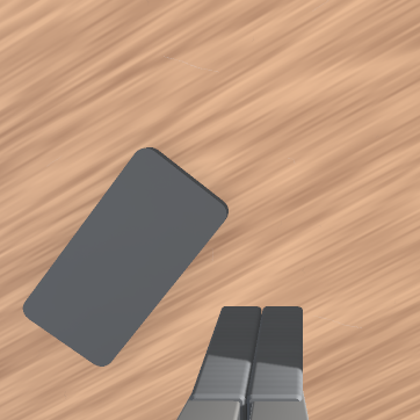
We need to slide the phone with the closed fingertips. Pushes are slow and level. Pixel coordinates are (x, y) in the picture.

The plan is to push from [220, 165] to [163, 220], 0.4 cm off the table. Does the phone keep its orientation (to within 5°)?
Yes.
